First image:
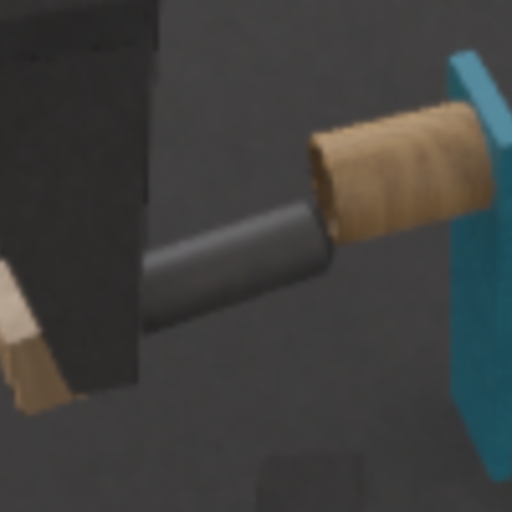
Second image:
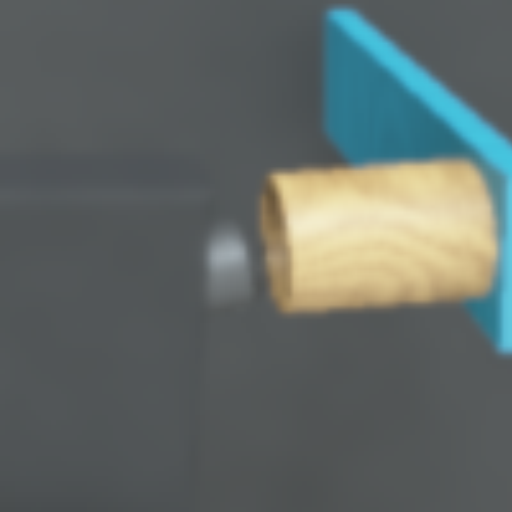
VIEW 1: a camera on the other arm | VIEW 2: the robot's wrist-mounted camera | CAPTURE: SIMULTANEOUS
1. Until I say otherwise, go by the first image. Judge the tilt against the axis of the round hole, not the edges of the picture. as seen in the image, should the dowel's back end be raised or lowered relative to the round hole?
it should be raised.
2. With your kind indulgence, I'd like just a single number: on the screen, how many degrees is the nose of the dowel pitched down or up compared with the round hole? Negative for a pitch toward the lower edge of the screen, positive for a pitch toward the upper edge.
+5°
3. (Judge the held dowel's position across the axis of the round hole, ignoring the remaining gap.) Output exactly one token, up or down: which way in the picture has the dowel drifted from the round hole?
down
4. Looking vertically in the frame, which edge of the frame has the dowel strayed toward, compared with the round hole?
The bottom edge
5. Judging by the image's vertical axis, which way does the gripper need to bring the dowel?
Up
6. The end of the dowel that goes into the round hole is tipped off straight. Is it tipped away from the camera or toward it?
away
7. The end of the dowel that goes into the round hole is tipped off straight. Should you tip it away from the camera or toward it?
toward
